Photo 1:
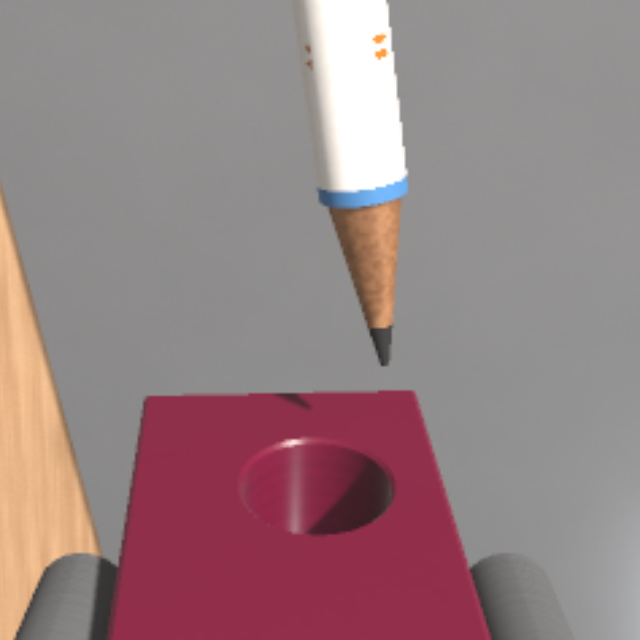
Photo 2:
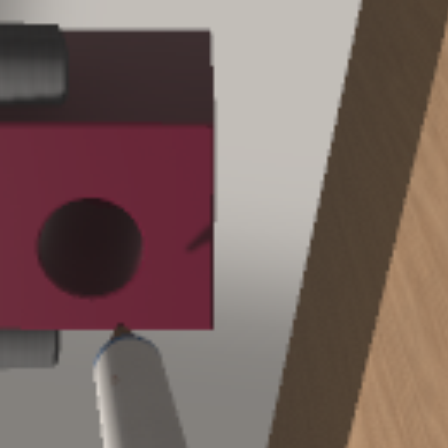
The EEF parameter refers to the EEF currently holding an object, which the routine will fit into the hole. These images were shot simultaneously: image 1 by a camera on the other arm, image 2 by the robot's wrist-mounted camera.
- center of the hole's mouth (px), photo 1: [316, 483]
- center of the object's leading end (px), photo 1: [385, 364]
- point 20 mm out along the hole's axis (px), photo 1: [320, 306]
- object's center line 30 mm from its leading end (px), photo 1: [347, 69]
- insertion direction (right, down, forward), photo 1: [-0.01, 0.91, 0.41]
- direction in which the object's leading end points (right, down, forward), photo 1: [0.14, 0.94, 0.30]
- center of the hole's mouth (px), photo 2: [91, 248]
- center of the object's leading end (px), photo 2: [120, 326]
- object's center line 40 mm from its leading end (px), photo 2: [142, 434]
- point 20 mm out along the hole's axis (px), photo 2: [79, 305]
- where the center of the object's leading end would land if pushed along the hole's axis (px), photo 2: [124, 294]
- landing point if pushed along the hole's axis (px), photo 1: [380, 454]
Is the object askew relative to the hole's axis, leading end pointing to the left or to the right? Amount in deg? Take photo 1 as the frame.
right, 9.2°
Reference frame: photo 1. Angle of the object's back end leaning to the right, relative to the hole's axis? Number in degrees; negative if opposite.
-9.2
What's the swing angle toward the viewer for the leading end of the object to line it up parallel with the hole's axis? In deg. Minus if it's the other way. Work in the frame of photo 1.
-5.7
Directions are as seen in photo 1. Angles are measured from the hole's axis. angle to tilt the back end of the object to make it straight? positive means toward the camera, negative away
+5.7°
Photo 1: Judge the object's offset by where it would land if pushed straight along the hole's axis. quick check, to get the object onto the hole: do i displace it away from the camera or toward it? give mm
toward the camera, 5.6 mm
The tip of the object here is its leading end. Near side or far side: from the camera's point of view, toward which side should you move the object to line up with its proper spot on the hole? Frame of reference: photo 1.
Near side
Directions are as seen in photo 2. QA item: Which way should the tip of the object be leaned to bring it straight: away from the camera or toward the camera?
The tip should be leaned 9.4° toward the camera.
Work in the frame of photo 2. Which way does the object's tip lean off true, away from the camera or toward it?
Away
